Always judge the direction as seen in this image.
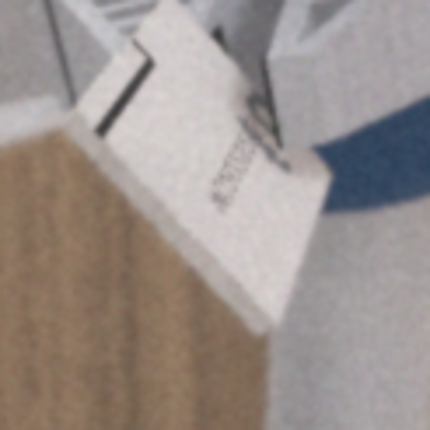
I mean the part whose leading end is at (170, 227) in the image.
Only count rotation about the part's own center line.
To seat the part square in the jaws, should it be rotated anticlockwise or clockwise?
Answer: clockwise
